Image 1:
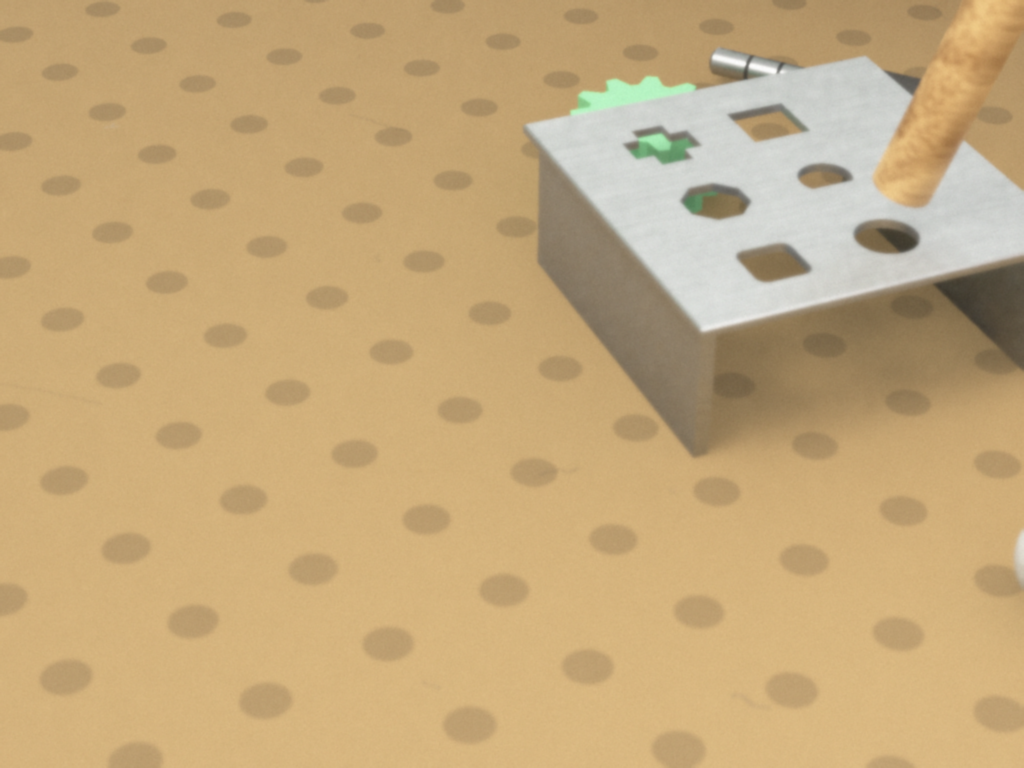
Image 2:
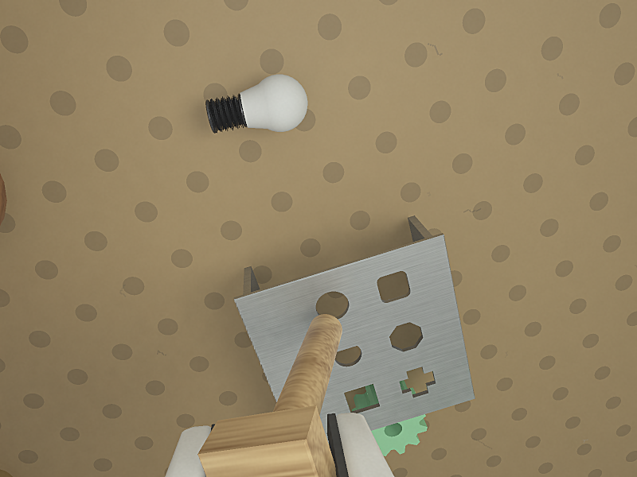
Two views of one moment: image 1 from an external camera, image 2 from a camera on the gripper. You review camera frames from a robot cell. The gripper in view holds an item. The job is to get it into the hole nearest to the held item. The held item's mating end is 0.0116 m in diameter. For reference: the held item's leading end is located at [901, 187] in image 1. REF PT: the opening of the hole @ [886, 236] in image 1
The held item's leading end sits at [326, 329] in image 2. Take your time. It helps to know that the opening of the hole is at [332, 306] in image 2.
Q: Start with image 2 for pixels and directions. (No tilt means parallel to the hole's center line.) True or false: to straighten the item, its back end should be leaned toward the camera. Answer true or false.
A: false

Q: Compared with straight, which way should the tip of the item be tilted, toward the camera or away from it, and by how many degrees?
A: Toward the camera, 11°

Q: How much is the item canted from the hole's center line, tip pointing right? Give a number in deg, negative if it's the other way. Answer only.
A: +14

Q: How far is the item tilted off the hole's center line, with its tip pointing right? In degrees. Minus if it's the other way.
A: +14

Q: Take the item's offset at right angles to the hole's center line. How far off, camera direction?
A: 4.0 mm too far from the camera.

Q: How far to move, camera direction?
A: 4.0 mm toward the camera.
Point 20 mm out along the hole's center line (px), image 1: [897, 141]
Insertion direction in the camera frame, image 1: [-0.01, 0.81, 0.58]
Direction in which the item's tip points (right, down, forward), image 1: [-0.30, 0.72, 0.63]
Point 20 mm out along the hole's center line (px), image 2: [341, 337]
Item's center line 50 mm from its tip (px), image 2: [296, 414]
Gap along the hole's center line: 7.4 mm
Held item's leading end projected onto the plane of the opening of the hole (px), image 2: [323, 318]
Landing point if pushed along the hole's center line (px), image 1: [897, 221]

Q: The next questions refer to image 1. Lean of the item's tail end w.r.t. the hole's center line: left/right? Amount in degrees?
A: Right, 18°

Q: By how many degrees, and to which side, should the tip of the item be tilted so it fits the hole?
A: 18° to the right
